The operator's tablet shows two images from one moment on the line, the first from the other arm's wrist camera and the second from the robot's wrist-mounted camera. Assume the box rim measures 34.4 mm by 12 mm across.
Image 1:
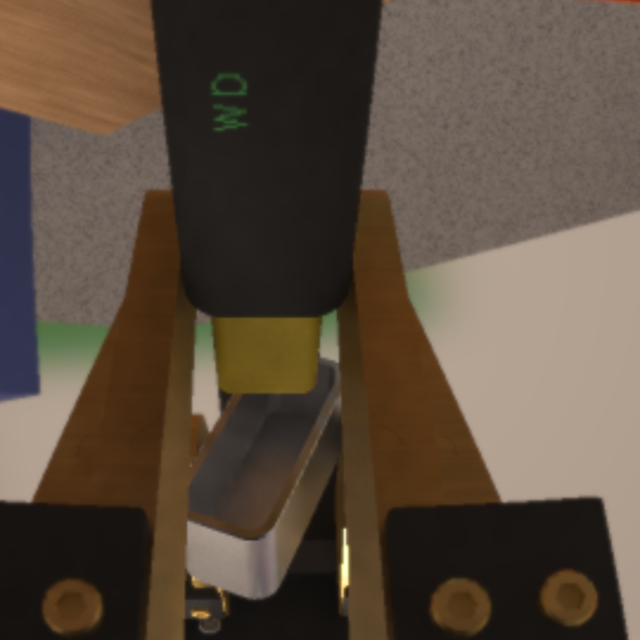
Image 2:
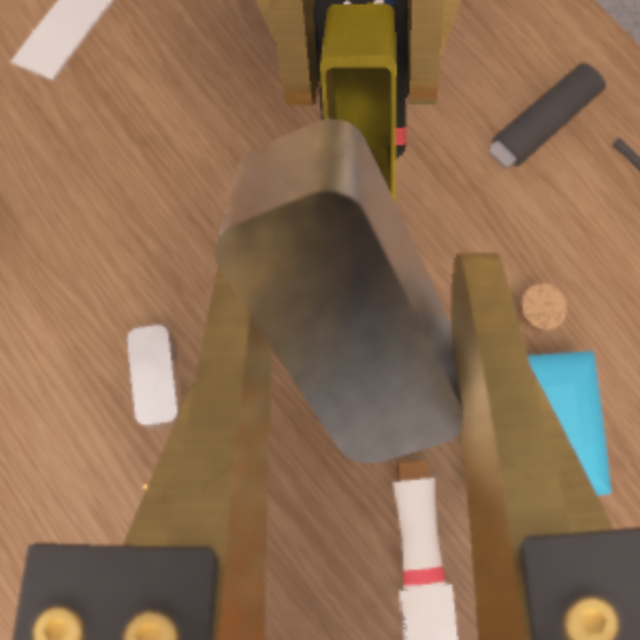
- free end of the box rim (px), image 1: [266, 279]
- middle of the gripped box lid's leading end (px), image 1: [264, 433]
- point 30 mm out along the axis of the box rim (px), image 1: [266, 391]
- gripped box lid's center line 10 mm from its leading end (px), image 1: [266, 470]
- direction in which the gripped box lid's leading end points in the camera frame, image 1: [-0.03, -0.78, -0.62]
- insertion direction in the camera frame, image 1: [0.00, -0.63, -0.78]
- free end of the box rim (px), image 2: [360, 142]
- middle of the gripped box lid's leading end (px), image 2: [352, 256]
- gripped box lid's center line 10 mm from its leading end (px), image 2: [351, 300]
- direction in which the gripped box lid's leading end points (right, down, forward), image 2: [0.01, -0.65, 0.76]
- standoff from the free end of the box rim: 33 mm
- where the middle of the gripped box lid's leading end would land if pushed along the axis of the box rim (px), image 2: [358, 114]
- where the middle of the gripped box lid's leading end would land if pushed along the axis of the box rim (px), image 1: [264, 315]
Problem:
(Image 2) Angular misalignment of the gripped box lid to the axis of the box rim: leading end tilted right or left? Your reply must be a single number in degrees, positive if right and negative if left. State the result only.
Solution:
-1
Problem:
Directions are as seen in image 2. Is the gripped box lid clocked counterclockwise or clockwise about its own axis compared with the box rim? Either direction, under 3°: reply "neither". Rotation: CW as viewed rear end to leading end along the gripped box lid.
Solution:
counterclockwise
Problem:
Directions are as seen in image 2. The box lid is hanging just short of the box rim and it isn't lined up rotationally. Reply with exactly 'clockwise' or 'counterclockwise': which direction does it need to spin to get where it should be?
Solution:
clockwise
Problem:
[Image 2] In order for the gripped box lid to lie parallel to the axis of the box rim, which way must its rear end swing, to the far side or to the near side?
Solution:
far side
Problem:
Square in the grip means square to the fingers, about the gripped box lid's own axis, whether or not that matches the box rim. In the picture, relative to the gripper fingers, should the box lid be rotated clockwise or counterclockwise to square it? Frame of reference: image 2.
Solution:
It should be rotated clockwise.
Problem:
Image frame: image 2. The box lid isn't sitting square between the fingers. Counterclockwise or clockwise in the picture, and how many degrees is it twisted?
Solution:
Counterclockwise, 22°
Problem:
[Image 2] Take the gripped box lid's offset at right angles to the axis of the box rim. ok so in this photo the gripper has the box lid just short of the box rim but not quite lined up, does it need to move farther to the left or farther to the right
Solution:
farther to the right
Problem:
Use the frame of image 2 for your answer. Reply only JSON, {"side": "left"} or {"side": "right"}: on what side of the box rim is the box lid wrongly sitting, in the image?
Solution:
{"side": "left"}
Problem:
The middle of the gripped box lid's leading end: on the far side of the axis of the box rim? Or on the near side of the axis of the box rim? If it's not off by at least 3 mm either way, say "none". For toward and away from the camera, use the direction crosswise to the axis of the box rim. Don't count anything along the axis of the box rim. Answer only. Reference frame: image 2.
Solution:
near side
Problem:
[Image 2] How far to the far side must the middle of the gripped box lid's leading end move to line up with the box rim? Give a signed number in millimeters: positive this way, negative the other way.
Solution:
6
